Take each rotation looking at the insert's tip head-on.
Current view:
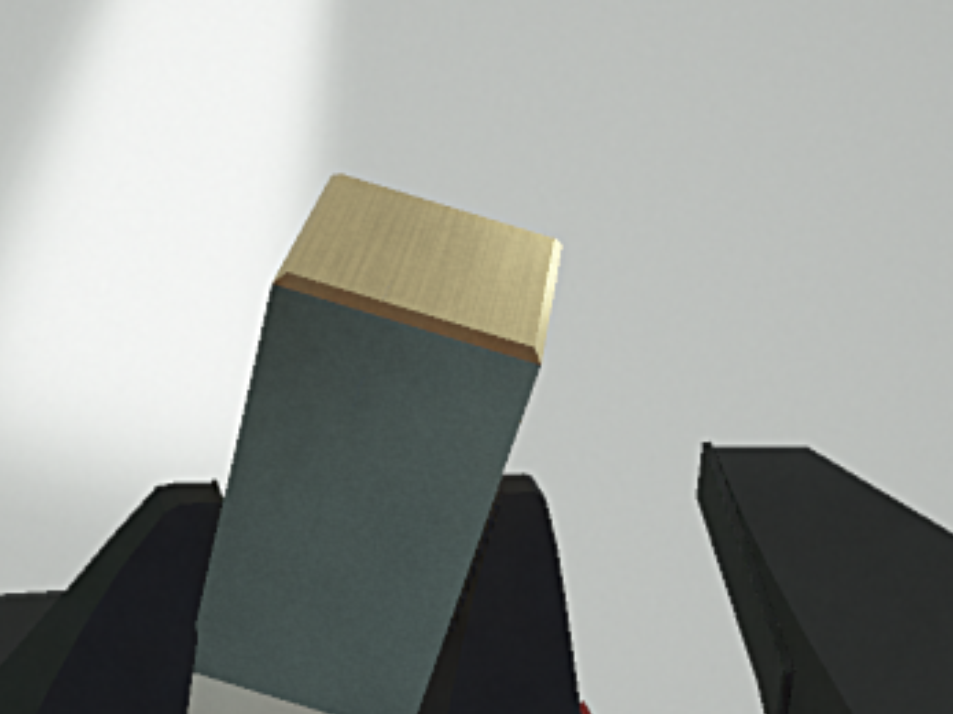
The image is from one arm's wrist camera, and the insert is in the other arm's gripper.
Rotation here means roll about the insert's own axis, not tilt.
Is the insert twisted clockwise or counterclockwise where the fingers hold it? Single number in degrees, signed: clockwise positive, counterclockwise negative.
30
